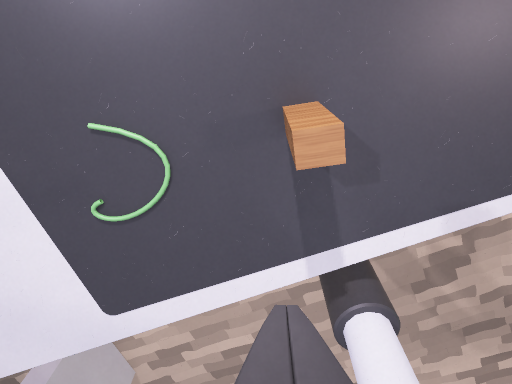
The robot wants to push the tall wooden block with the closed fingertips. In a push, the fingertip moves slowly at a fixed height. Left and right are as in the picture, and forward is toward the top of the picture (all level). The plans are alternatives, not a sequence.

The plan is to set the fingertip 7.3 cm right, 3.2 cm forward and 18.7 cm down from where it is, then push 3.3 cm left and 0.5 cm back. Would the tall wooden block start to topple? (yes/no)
yes

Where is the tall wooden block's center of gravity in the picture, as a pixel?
(308, 130)

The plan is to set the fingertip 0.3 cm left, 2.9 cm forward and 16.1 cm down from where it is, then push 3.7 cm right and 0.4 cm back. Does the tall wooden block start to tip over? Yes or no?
Yes

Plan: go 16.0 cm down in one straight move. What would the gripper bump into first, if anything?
Nothing

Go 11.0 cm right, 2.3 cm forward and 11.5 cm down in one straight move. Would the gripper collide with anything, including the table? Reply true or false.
false

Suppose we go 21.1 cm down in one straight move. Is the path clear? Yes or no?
No
